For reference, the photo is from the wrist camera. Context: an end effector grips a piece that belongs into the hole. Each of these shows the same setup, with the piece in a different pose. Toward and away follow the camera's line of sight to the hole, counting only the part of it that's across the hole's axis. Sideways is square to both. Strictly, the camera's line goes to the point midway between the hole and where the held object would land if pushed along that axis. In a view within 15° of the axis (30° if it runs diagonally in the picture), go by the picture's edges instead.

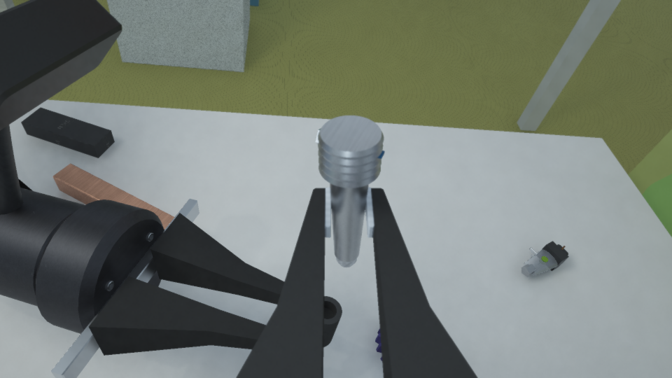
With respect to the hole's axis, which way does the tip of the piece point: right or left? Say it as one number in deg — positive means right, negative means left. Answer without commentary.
10.7

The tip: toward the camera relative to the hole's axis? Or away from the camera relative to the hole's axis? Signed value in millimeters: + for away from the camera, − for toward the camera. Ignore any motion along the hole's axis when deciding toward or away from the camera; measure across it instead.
-2.5
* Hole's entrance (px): x=326, y=309
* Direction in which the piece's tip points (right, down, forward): [0.00, 0.72, 0.69]

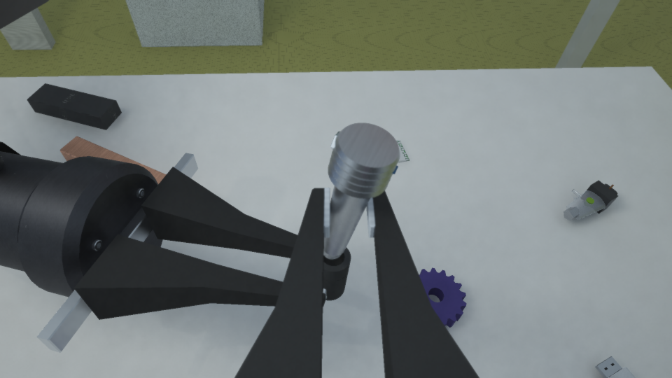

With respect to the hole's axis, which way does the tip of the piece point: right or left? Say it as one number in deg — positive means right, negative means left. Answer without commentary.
-6.0

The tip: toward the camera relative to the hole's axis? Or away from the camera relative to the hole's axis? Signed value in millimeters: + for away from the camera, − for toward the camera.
-0.6
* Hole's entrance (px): x=333, y=256
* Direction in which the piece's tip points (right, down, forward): [-0.18, 0.62, 0.77]

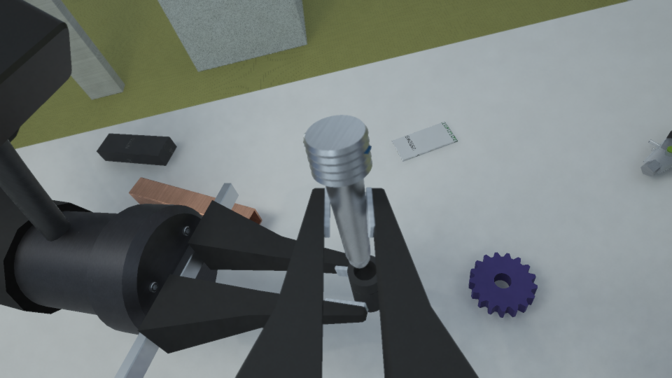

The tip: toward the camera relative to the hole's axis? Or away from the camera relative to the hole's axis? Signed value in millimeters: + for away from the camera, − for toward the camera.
-0.1
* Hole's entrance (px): x=365, y=270
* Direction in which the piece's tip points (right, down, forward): [0.16, 0.73, 0.66]

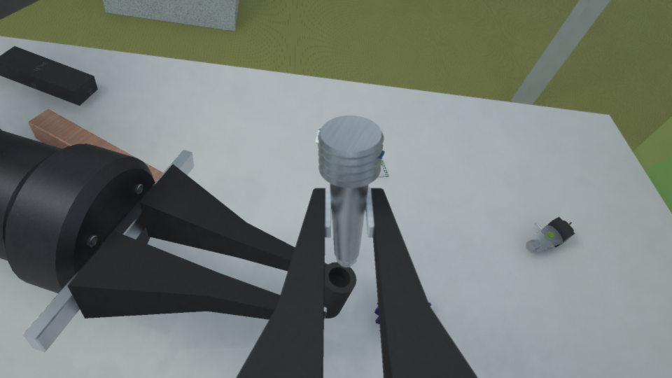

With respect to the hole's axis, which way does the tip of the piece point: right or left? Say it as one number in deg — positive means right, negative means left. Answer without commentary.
14.9
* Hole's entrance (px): x=339, y=277
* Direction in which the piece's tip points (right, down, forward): [0.00, 0.72, 0.69]

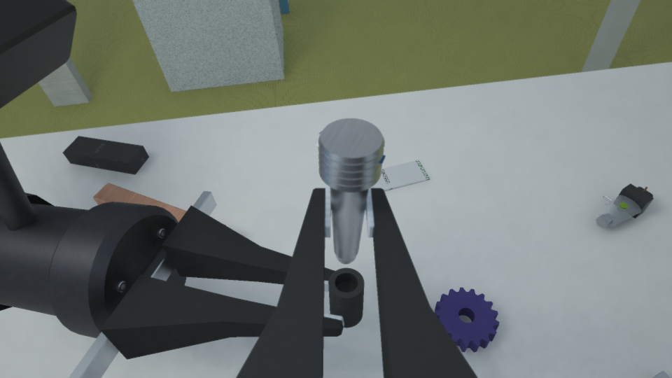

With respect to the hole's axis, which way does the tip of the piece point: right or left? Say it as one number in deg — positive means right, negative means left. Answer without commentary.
-1.7

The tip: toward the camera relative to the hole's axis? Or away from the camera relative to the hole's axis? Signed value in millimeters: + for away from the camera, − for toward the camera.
4.7
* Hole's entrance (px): x=346, y=282
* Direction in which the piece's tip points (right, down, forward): [0.00, 0.68, 0.73]
